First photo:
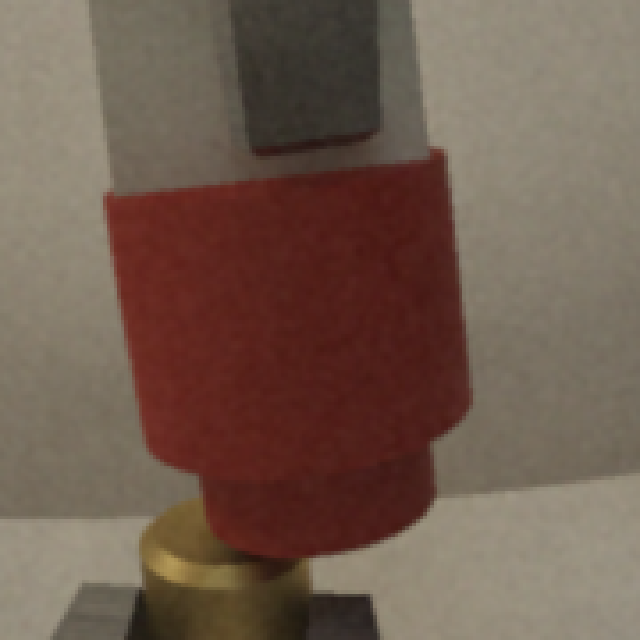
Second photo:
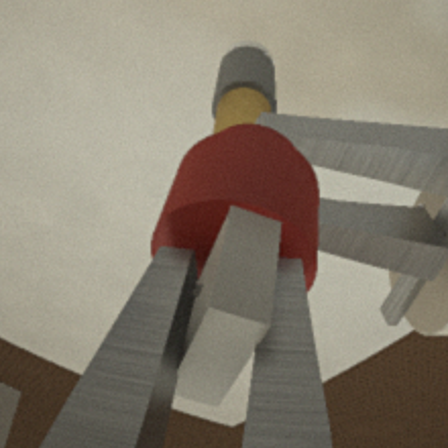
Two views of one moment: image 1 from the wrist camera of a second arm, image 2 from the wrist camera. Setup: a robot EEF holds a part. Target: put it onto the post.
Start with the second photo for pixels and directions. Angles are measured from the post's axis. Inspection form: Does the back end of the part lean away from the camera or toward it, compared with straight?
The back end leans 6° away from the camera.

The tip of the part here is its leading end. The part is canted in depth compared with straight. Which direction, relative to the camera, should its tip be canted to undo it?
Away from the camera

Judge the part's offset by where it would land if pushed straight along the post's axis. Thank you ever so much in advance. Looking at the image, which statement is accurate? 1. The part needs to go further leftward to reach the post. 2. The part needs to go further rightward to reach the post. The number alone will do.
1

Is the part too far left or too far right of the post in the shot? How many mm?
Right, 4 mm

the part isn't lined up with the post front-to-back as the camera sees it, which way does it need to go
back, away from the camera

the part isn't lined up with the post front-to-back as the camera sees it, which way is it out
forward, toward the camera

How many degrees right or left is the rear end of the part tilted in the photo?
6° left.

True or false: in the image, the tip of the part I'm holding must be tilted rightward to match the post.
False
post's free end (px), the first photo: (223, 527)
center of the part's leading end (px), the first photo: (321, 503)
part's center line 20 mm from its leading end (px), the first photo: (299, 354)
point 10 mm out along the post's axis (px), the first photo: (219, 459)
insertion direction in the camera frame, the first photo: [0.00, 0.99, 0.15]
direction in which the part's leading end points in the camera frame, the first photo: [0.12, 0.99, 0.09]
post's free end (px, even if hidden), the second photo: (239, 189)
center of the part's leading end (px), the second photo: (252, 164)
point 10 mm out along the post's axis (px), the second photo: (238, 207)
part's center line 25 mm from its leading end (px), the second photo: (241, 218)
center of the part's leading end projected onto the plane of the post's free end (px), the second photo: (252, 157)
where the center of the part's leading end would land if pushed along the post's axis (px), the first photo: (321, 530)

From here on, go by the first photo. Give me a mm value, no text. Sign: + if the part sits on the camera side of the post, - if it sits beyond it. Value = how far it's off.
1
